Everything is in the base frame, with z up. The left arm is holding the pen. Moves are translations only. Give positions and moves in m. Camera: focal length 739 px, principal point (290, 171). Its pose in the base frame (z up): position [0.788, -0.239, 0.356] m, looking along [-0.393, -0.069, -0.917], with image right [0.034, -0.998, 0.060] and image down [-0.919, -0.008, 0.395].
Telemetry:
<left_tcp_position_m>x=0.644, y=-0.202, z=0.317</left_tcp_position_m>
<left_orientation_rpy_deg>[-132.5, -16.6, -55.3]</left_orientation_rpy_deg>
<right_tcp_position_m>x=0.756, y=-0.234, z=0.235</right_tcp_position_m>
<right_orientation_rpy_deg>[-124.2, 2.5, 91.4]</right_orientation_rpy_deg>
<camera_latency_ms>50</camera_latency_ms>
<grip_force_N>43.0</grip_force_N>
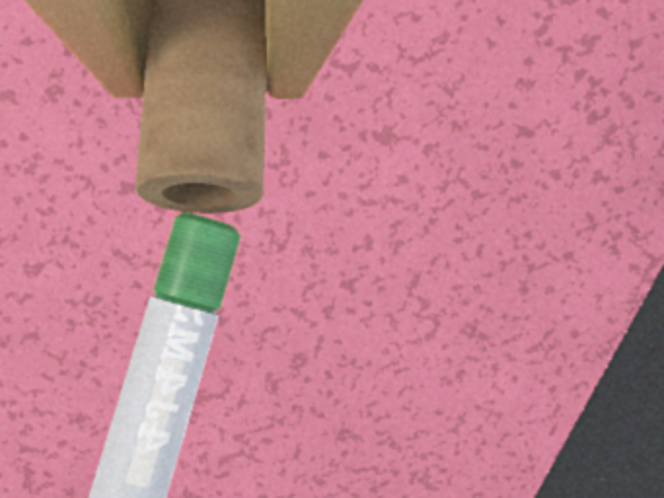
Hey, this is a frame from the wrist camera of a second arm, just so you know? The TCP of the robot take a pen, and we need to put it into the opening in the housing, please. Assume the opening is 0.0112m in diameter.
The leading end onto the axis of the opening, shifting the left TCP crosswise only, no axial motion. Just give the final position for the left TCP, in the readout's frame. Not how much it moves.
x=0.645, y=-0.200, z=0.318
